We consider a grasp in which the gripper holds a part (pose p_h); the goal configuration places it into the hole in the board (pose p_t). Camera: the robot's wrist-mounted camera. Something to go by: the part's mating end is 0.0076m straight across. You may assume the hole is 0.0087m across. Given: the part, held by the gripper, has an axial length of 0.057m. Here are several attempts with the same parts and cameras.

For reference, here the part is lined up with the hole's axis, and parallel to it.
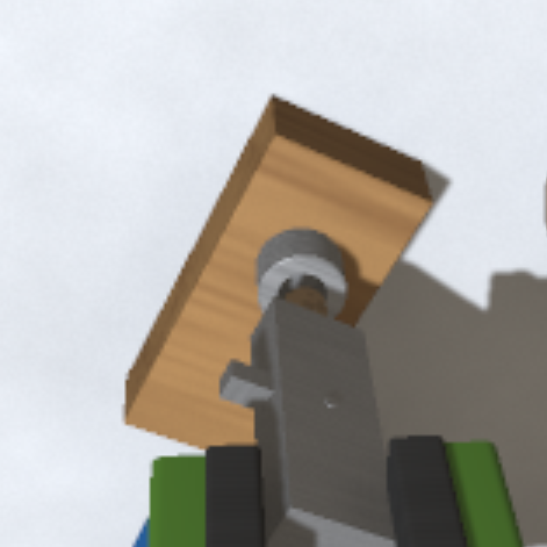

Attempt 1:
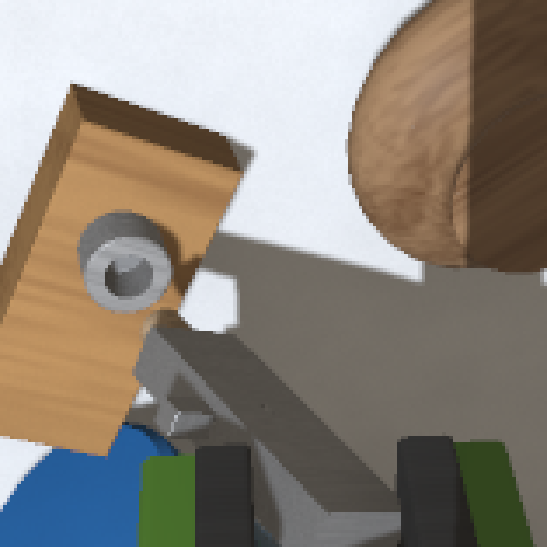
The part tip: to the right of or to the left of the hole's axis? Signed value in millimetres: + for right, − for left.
+2.4
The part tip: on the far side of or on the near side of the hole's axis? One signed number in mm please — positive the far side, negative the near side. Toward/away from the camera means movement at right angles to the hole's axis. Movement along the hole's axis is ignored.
+1.1
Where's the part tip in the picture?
[159, 327]
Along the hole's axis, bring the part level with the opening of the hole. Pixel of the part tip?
[144, 277]

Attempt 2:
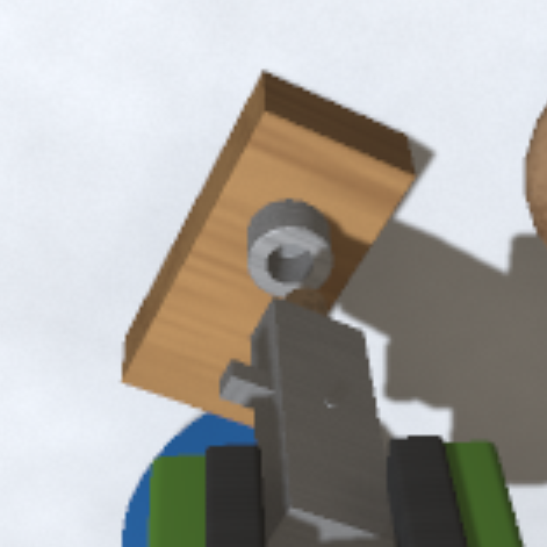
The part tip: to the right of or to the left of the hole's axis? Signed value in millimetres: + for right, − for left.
+1.8
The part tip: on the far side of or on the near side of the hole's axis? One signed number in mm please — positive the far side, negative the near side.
-2.4
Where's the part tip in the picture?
[303, 305]
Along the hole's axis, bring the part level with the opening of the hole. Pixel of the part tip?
[299, 252]
